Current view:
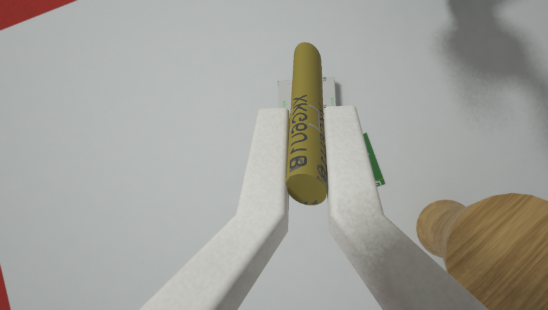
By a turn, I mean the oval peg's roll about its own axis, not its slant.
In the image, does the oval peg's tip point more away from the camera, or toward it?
Away
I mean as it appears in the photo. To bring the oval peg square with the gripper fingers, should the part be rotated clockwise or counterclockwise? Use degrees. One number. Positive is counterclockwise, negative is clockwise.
-17
